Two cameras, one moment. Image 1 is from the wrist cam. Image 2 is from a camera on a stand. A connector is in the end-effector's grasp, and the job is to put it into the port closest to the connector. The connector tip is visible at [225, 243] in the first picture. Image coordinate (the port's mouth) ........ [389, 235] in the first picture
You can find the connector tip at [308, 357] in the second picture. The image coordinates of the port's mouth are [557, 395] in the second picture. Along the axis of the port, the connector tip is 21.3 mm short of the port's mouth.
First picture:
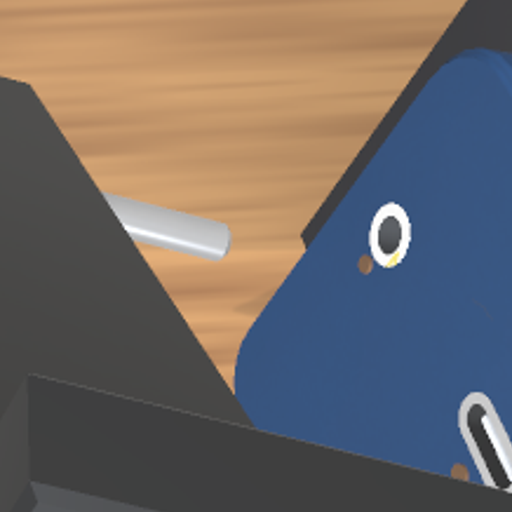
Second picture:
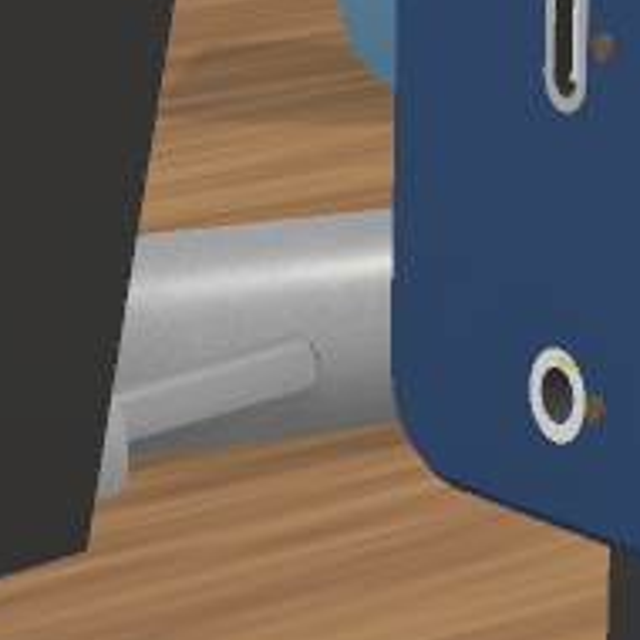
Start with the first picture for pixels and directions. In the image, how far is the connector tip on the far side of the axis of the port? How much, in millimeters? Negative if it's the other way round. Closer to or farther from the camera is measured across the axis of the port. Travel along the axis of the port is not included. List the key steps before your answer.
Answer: The first picture: tip at [225, 243], port at [389, 235]
The second picture: tip at [308, 357], port at [557, 395]
Let g be the gap along the axis, d the offset away from the first picture's camera, and s the offset downward in the first picture
s ≈ 3.4 mm
In the first picture it looks 15.4 mm out along the axis: 0.82 g + 0.57 d - 0.01 s = 15.4
In the second picture it looks -4.9 mm across the axis (down is positive): 0.88 d - 0.48 s = -4.9
Solving: g = 21.4 mm, d = -3.7 mm
So: -3.7
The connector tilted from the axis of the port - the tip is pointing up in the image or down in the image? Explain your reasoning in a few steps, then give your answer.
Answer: Tip at [225, 243]
10 mm back along its center line: [133, 220]
If it were straight, that would be at [136, 231]
The difference has a component of 10.5 px up in the image
At about 9.89 px/mm, that's 10.5 / 9.89 = 1.1 mm
Its back end leans asin(1.1 / 10) = 6° that way, so its tip points down in the image
So: down
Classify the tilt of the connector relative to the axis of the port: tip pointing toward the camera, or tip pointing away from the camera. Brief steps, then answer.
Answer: Tip at [225, 243]
10 mm back along its center line: [133, 220]
If it were straight, that would be at [136, 231]
The difference has a component of 4.7 px away from the camera
At about 4.31 px/mm, that's 4.7 / 4.31 = 1.1 mm
Its back end leans asin(1.1 / 10) = 6° that way, so its tip points toward the camera
So: toward
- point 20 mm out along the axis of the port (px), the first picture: [223, 210]
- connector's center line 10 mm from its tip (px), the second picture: [187, 393]
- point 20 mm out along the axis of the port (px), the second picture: [324, 425]
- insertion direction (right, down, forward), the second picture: [0.79, -0.13, 0.60]
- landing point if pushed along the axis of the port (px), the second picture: [557, 327]
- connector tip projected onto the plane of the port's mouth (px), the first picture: [407, 269]
